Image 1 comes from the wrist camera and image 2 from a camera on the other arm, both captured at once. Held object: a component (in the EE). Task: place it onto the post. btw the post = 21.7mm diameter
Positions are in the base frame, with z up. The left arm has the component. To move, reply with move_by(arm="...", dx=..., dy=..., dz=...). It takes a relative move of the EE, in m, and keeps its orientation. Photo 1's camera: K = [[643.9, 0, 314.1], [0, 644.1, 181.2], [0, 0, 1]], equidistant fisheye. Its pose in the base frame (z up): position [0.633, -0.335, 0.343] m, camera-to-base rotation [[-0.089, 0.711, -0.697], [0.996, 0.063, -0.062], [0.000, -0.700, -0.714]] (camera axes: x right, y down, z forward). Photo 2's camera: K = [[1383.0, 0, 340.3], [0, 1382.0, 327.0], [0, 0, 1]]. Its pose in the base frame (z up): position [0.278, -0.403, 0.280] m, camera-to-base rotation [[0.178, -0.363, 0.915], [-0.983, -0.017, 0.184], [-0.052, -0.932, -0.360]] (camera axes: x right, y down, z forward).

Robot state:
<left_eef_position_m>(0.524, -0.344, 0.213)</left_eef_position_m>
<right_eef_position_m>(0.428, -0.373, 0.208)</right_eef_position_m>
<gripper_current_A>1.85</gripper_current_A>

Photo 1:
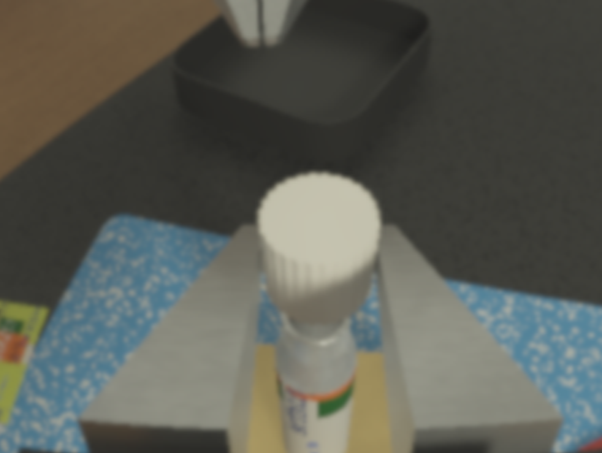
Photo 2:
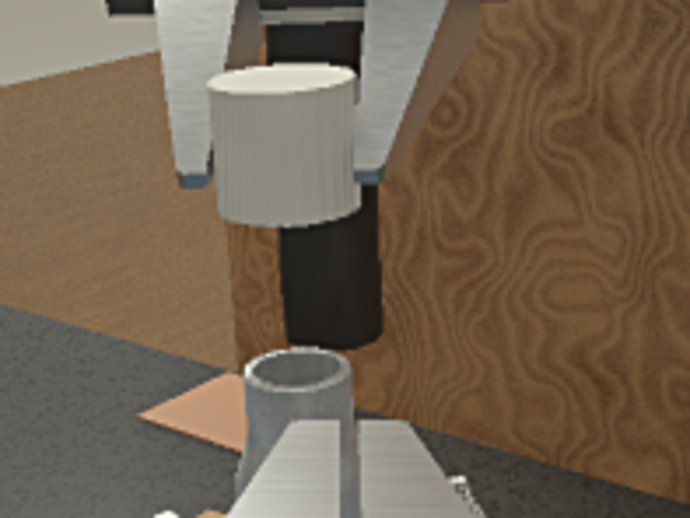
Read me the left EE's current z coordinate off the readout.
0.213 m
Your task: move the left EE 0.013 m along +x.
move_by(arm="left", dx=0.013, dy=0.000, dz=0.000)
